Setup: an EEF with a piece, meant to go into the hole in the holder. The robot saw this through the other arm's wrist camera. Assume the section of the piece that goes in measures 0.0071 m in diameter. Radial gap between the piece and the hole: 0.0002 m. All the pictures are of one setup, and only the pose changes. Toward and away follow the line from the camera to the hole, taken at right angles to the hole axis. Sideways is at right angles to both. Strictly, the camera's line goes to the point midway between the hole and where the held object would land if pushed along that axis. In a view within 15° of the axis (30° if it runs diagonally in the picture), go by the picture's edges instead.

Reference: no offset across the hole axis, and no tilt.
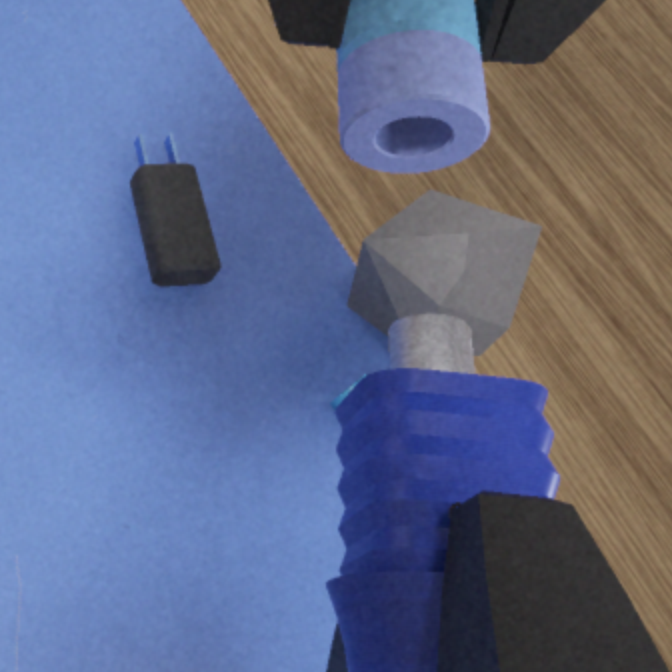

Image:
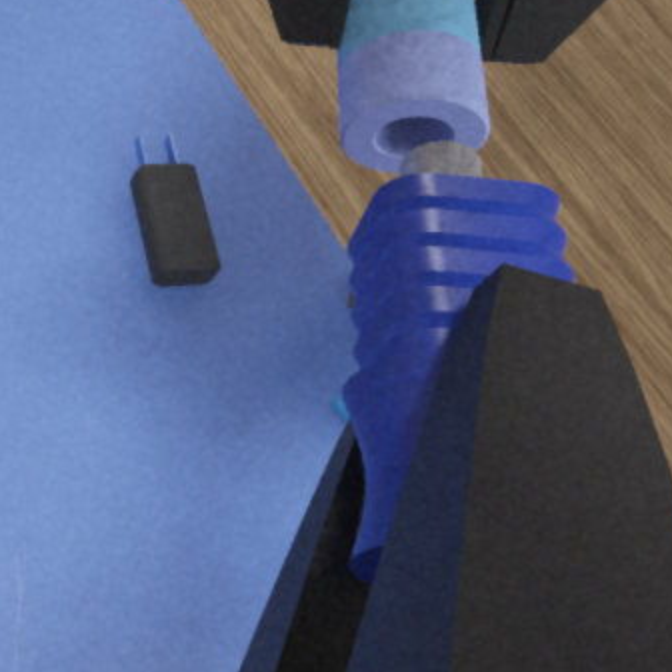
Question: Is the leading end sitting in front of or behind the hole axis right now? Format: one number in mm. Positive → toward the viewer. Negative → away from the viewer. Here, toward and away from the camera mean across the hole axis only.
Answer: +6.3

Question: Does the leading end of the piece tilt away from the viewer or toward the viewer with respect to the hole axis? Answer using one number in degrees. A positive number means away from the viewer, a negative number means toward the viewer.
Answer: +3.6
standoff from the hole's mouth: 7.2 mm

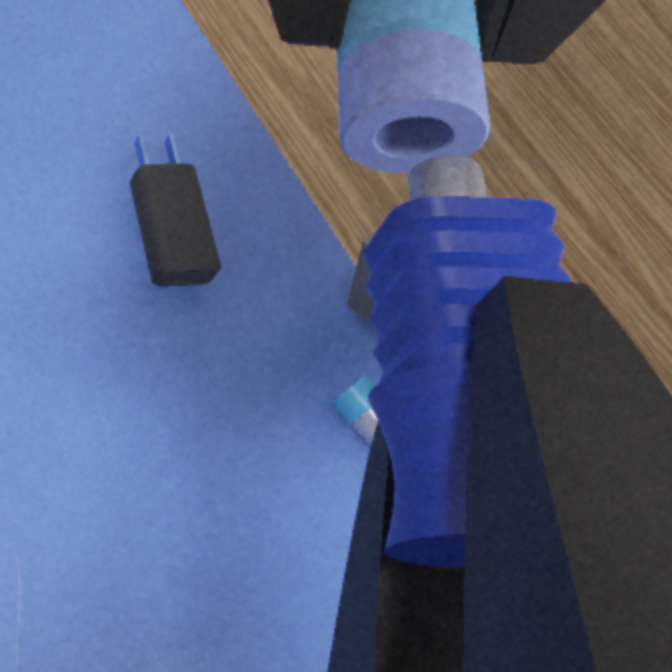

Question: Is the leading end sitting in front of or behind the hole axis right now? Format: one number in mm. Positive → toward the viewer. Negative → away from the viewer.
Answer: -2.1

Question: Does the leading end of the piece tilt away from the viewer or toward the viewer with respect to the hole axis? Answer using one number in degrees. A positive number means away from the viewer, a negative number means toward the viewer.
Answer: -2.4
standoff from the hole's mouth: 3.2 mm

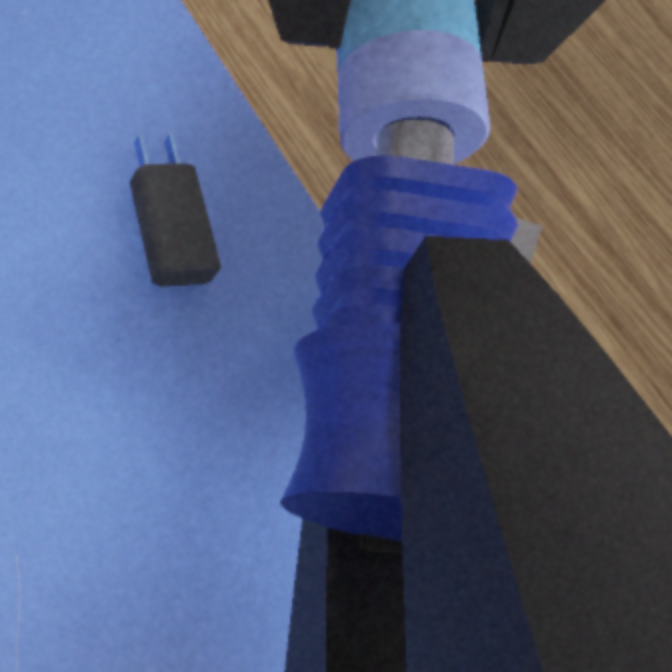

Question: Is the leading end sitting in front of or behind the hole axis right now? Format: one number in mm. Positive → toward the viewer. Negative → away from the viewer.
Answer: +3.9

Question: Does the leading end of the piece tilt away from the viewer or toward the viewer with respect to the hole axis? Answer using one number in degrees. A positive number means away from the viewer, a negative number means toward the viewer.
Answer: -1.7
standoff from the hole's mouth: 2.5 mm

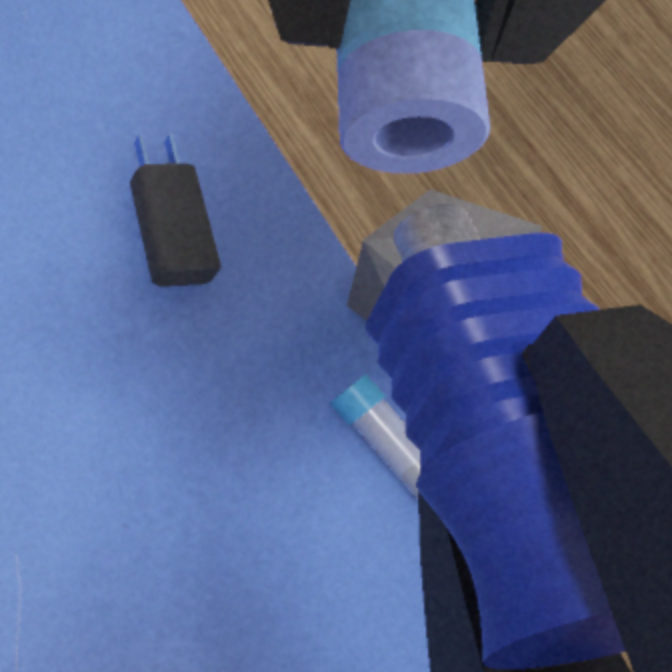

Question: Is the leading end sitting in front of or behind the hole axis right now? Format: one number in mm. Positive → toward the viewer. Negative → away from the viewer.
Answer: +2.0

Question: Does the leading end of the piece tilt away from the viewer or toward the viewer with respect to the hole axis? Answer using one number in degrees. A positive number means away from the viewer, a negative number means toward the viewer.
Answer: +2.7
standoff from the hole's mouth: 11.4 mm

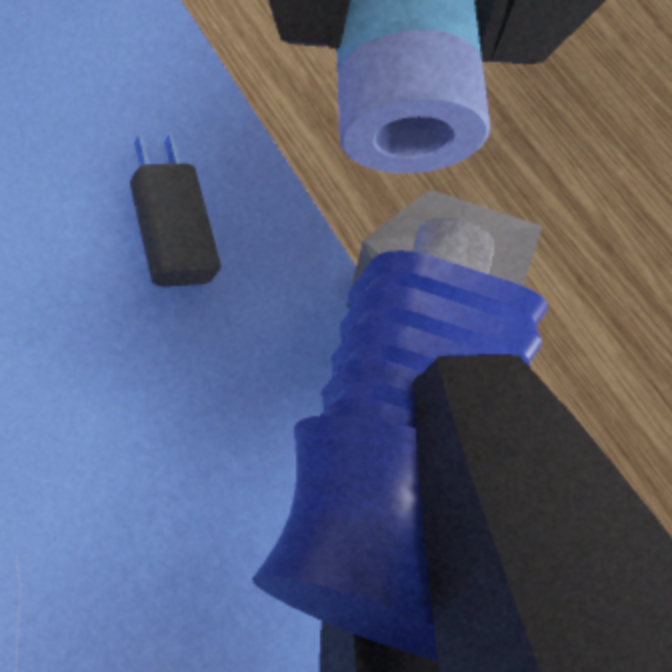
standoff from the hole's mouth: 11.2 mm

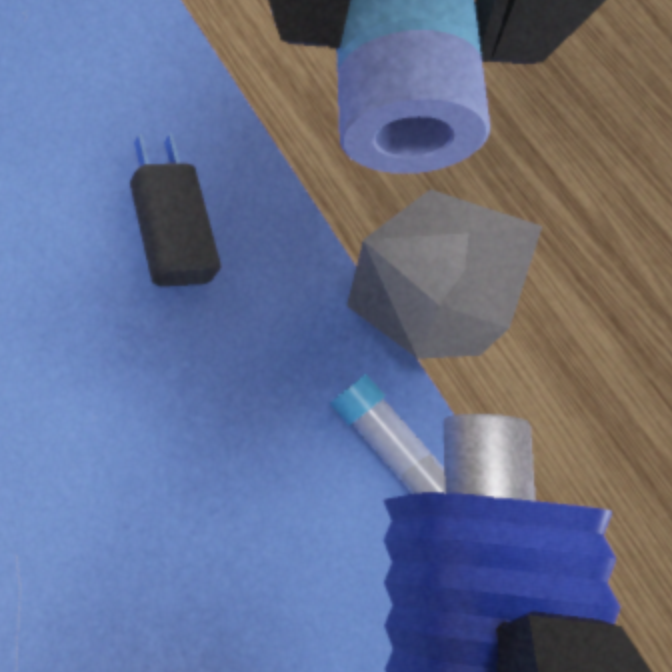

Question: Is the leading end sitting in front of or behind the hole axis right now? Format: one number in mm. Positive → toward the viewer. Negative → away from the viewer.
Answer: -2.1

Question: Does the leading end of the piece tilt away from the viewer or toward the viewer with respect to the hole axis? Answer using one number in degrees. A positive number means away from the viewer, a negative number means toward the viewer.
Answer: -8.4
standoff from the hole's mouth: 29.4 mm

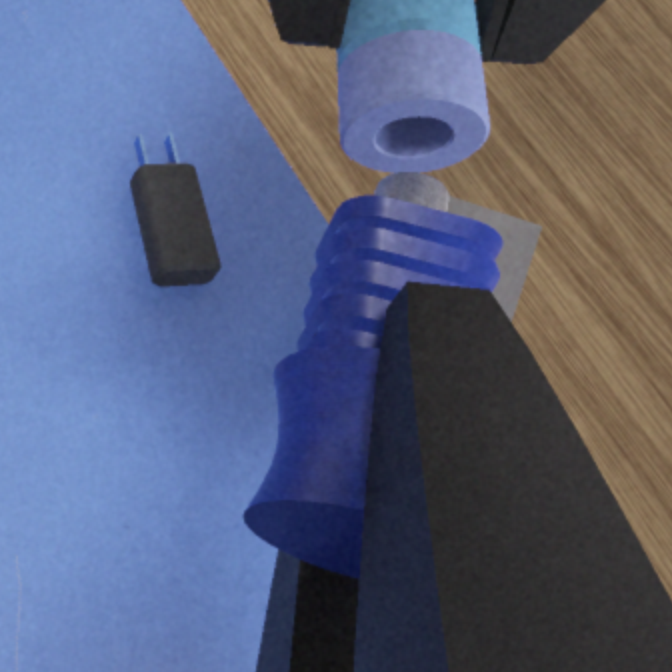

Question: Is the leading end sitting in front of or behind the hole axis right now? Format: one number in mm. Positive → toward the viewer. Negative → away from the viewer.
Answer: -2.2

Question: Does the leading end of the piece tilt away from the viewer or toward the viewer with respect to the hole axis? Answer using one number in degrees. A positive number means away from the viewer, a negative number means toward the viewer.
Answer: +6.2
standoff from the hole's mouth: 5.1 mm
